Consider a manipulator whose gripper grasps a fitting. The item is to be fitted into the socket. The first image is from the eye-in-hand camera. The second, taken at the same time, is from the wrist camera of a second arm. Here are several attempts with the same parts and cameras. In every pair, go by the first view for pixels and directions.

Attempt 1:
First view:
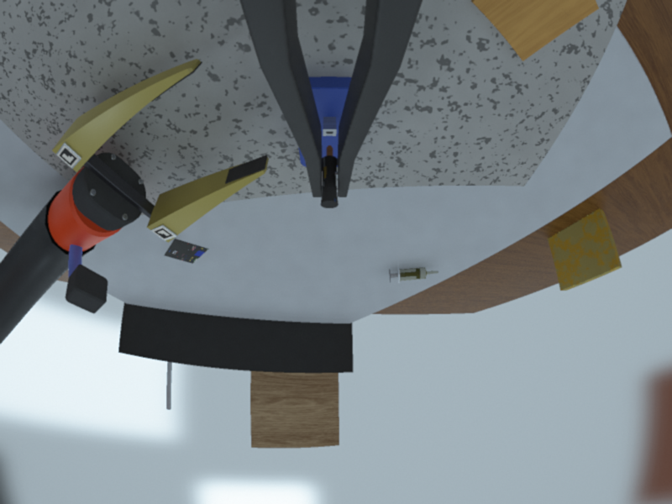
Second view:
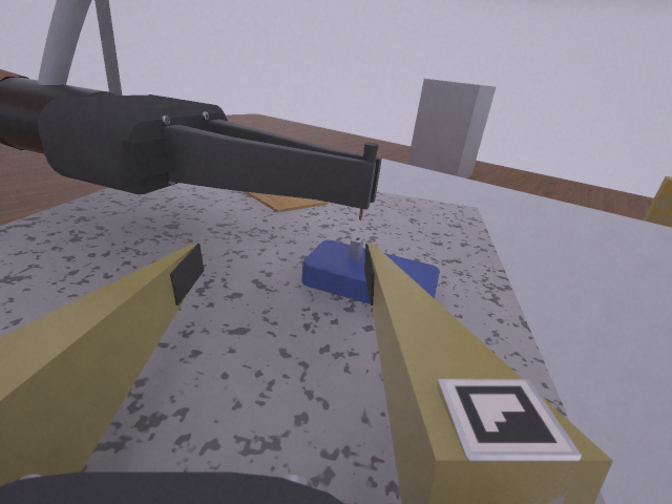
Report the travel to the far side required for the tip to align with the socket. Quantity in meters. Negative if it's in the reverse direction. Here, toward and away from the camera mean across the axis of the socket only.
0.0000
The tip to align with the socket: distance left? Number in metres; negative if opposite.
0.0000

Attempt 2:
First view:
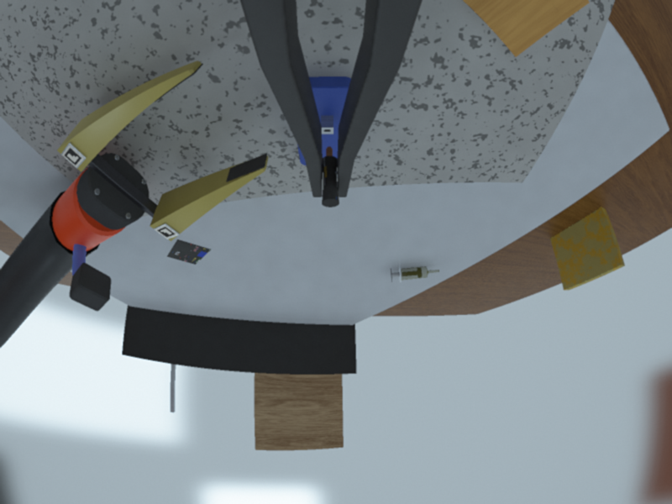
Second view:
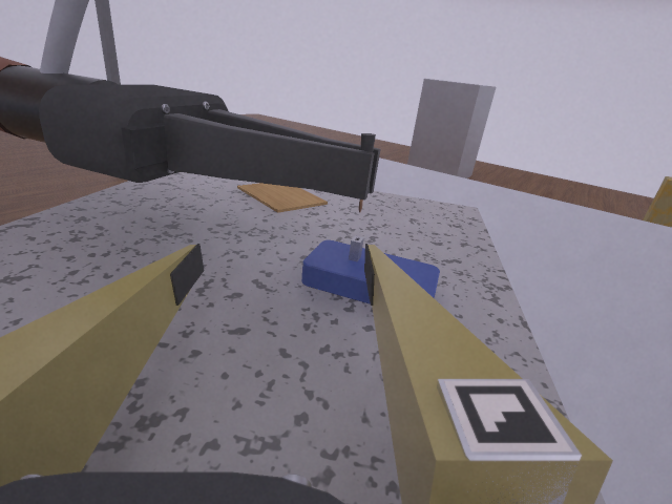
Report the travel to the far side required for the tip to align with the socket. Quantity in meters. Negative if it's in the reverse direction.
0.0011
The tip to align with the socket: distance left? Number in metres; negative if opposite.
0.0012
